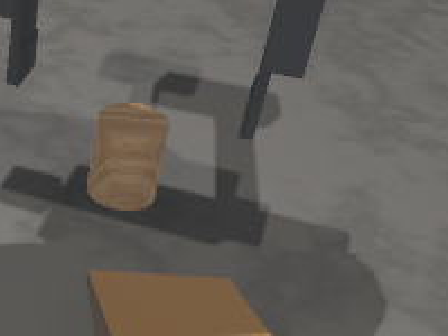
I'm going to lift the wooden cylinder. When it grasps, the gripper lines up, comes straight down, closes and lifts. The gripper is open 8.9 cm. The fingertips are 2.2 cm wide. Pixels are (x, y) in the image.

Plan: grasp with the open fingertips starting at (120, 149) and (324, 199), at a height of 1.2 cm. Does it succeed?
No.
